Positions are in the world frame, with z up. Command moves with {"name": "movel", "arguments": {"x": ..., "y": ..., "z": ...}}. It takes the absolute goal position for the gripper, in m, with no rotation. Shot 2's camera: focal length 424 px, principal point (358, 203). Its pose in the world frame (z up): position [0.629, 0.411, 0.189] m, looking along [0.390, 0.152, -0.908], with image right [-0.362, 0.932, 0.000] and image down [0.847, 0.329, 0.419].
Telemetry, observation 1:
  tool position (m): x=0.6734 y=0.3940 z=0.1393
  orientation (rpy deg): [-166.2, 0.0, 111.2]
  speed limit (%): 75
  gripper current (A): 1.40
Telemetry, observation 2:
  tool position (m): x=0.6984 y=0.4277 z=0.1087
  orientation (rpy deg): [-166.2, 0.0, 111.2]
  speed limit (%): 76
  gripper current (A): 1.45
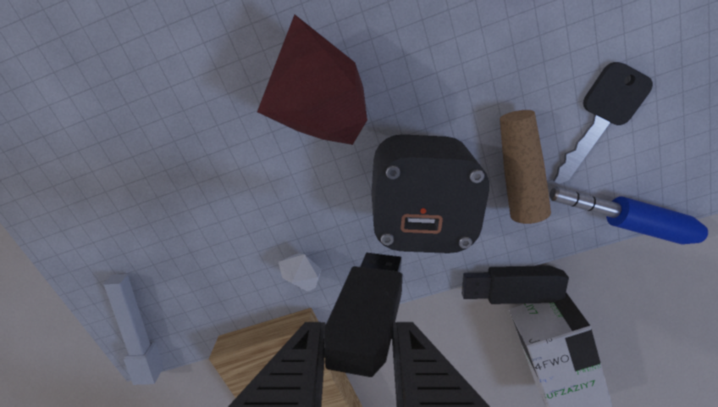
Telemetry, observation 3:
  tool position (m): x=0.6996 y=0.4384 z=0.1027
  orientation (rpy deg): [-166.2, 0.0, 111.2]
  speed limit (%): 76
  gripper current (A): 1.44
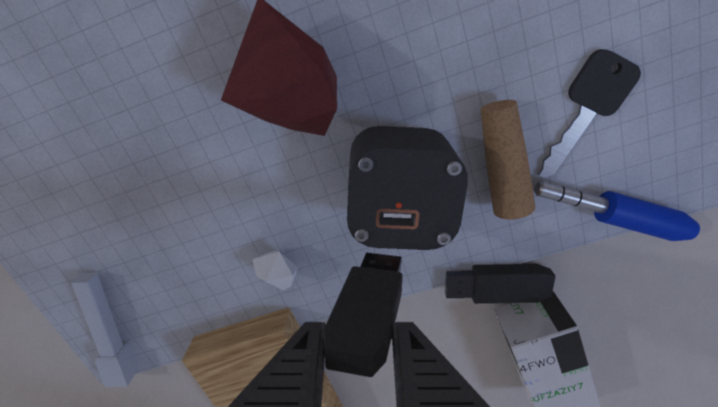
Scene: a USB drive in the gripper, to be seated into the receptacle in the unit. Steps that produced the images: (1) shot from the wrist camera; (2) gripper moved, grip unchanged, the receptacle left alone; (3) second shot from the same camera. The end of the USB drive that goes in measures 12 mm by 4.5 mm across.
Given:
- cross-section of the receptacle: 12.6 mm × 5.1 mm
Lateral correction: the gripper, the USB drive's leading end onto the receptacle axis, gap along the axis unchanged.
{"name": "movel", "arguments": {"x": 0.6897, "y": 0.4402, "z": 0.1027}}

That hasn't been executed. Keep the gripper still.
{"name": "movel", "arguments": {"x": 0.6996, "y": 0.4384, "z": 0.1027}}
